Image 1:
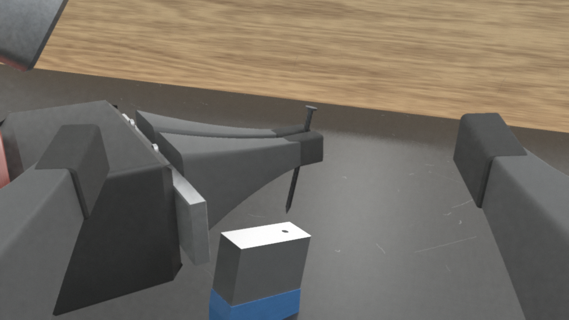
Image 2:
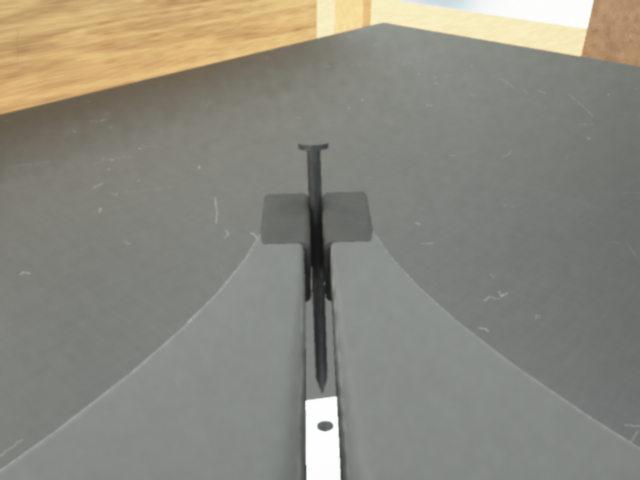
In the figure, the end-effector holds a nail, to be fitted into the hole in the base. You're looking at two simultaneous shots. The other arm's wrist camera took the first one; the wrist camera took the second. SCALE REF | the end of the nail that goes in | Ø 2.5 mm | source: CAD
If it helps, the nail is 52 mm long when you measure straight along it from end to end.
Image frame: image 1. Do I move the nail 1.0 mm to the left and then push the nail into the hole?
No. That move goes the wrong way. Swing the nail's back end 2 degrees to the left, pivoting on its tip. Move the nail 1.0 mm to the right. Then guide it straight in.
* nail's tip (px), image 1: [286, 213]
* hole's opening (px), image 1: [285, 231]
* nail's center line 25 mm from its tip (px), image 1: [298, 164]
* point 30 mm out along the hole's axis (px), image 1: [296, 172]
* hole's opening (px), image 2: [325, 425]
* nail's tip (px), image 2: [322, 393]
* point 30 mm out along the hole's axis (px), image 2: [321, 302]
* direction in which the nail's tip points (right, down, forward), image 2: [0.03, 0.95, 0.32]
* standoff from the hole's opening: 9.1 mm
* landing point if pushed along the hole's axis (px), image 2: [323, 428]
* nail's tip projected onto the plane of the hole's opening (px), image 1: [283, 231]
